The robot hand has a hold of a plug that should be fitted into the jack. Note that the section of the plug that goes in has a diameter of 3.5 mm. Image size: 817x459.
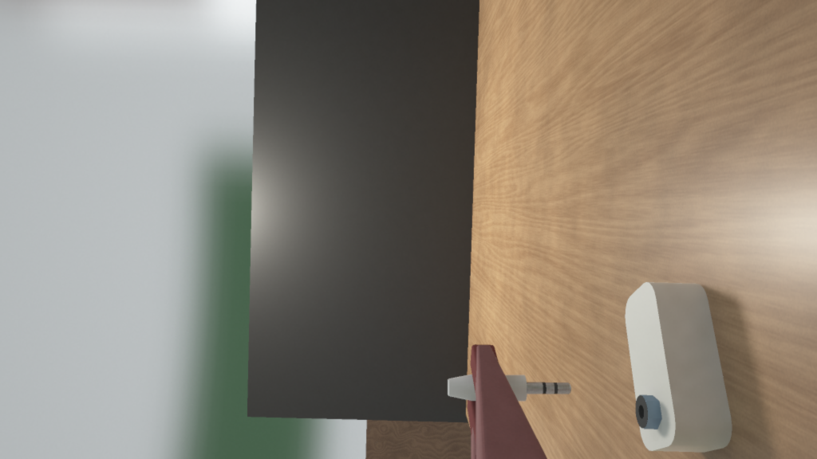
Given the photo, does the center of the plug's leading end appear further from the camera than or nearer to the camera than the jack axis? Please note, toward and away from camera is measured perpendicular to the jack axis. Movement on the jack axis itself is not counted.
Nearer
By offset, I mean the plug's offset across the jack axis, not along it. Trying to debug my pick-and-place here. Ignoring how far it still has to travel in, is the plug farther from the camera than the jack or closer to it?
Closer
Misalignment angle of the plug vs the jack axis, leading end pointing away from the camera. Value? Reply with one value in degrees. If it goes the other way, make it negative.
-1
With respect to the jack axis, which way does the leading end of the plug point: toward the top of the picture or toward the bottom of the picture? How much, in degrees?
1° up
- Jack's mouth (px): (641, 411)
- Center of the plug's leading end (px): (570, 388)
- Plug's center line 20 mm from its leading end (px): (505, 387)
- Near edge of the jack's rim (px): (644, 411)
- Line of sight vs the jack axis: 69°
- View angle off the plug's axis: 76°
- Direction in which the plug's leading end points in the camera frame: [1.00, 0.01, -0.01]
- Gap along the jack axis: 23.2 mm
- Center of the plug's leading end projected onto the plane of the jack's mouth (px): (645, 390)
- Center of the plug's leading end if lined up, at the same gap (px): (567, 409)
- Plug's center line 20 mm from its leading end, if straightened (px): (505, 386)
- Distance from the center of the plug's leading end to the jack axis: 7.7 mm
